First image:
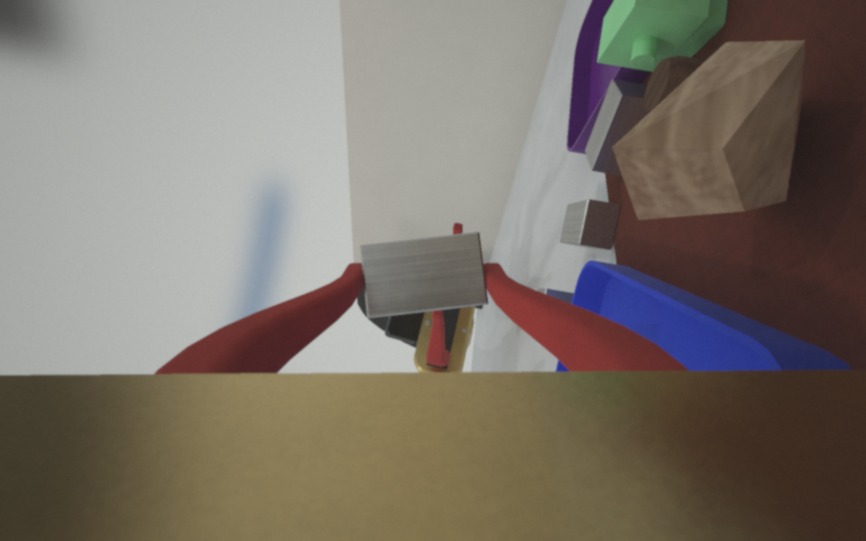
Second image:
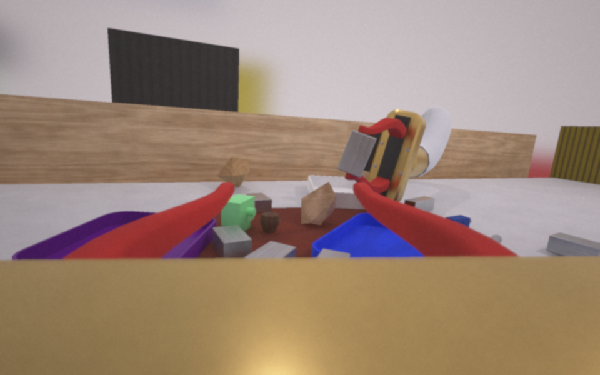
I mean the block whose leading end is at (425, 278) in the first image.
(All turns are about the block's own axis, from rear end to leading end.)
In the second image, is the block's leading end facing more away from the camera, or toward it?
toward
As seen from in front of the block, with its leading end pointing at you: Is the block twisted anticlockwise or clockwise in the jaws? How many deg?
clockwise, 6 degrees
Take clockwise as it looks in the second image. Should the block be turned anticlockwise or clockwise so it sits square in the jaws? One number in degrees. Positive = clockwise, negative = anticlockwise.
-6
